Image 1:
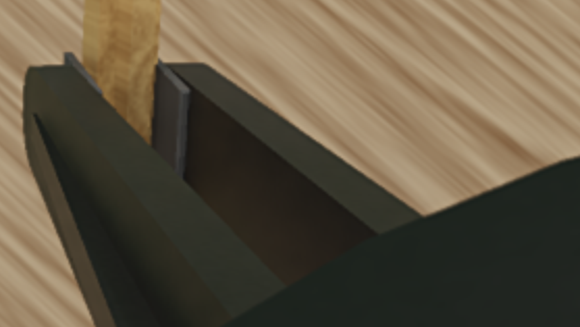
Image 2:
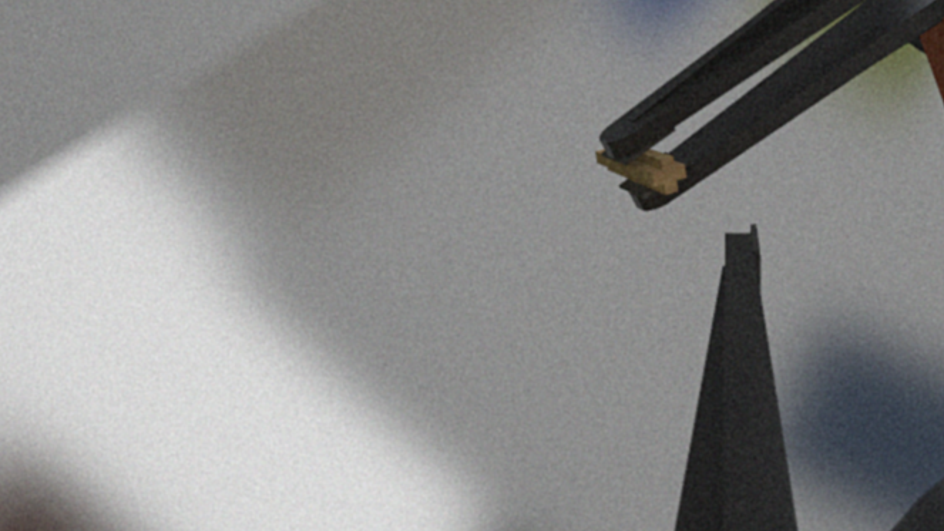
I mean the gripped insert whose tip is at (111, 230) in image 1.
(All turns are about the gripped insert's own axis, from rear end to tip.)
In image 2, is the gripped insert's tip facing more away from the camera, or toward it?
Toward
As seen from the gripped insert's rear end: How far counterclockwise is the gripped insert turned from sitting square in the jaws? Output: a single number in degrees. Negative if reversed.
20
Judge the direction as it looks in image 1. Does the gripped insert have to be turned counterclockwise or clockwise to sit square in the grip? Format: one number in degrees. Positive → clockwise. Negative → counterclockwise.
20
